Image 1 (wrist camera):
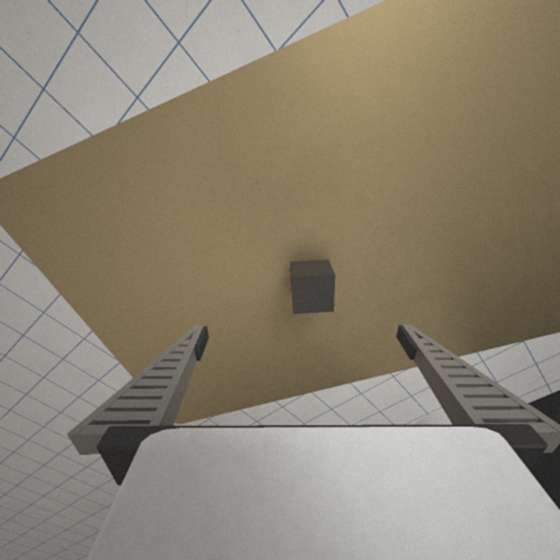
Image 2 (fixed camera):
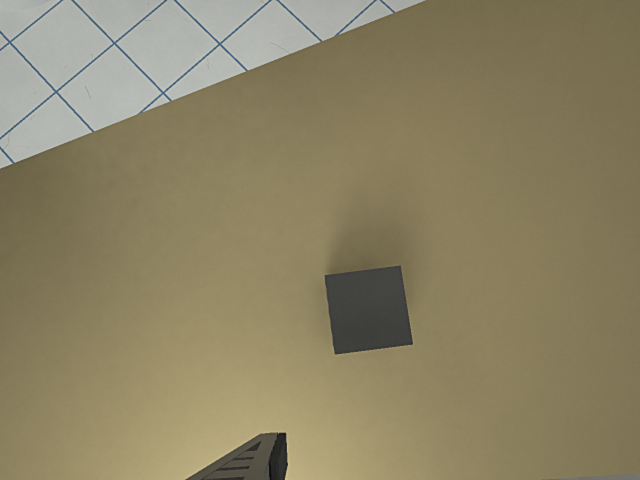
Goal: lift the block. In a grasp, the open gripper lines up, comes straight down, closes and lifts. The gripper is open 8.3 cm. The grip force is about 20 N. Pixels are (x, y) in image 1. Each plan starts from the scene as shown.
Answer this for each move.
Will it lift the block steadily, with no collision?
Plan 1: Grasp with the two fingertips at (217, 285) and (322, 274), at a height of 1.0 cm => No
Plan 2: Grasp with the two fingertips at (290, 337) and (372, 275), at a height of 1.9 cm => No
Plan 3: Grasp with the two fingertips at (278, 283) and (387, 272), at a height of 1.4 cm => Yes
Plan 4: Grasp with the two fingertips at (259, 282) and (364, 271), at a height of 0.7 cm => Yes
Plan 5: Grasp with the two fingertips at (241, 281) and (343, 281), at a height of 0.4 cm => Yes
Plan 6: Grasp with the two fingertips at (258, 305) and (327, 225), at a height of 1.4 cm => No
